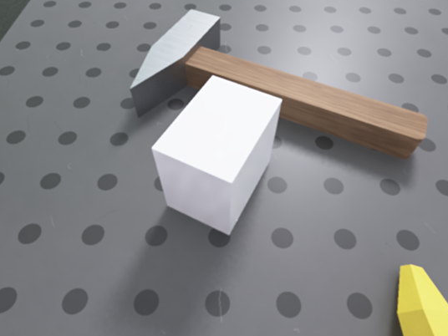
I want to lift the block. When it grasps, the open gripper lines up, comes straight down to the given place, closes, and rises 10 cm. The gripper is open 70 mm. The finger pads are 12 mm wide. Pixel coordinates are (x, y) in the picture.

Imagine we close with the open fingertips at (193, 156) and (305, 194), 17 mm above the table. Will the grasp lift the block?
No
